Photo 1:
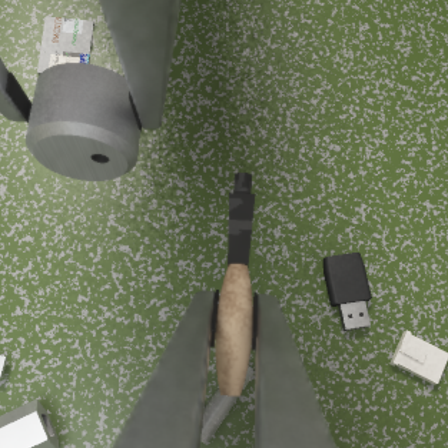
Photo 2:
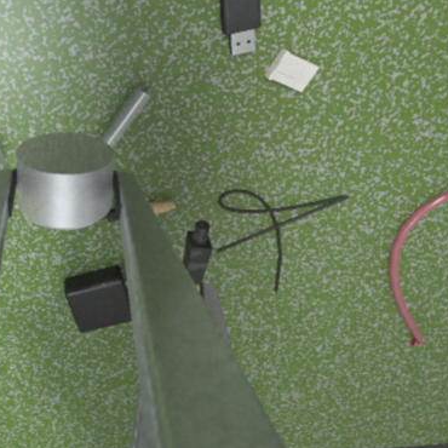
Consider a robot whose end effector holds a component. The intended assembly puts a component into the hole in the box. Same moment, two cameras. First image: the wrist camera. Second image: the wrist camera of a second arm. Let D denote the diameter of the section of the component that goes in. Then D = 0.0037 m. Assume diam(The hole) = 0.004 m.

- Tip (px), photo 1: (243, 175)
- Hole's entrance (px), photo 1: (100, 158)
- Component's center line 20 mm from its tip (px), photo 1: (237, 267)
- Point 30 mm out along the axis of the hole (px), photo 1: (80, 291)
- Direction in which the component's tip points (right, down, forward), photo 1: [0.06, -0.98, 0.17]
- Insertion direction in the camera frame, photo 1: [0.06, -0.95, 0.32]
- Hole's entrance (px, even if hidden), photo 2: (81, 210)
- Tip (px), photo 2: (202, 224)
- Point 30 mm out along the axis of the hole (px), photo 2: (77, 301)
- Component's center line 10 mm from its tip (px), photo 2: (196, 252)
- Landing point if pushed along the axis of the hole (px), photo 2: (204, 215)
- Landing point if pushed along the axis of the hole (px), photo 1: (244, 163)
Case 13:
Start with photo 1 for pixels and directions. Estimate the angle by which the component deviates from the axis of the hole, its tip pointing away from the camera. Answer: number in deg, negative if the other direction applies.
-9
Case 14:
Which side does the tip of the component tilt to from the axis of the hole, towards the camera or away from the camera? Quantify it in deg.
9° towards
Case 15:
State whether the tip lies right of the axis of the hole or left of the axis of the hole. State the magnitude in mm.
30.6 mm right
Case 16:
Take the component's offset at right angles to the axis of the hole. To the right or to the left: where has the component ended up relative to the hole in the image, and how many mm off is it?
To the right, 30.6 mm
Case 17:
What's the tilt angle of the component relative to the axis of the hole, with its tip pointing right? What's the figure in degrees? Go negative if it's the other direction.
-1
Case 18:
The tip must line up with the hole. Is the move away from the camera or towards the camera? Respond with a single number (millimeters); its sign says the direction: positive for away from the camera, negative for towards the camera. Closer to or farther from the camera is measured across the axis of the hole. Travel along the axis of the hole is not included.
5.5
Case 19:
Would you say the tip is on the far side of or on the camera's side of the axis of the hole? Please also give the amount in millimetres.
5.5 mm to the camera's side
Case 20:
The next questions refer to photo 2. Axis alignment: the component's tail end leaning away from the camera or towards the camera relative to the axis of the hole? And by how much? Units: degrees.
9° away
